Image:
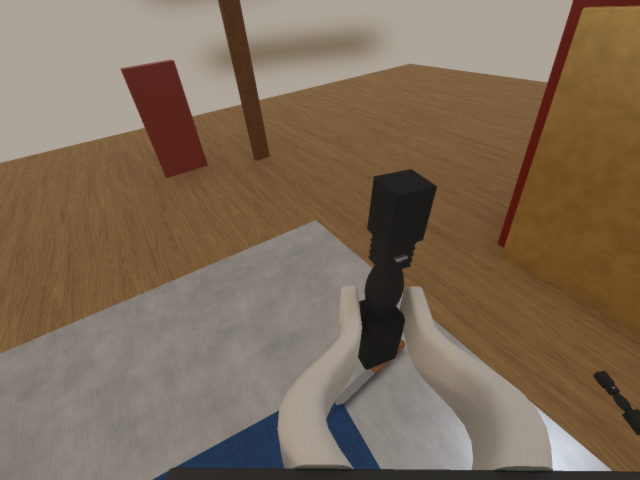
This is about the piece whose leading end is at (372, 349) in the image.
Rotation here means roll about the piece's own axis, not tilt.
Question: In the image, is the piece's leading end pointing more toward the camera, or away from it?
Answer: Away
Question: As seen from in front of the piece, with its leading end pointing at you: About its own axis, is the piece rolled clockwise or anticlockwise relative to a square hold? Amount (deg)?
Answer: Clockwise, 24°
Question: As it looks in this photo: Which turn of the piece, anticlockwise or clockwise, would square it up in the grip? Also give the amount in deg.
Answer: Clockwise, 24°
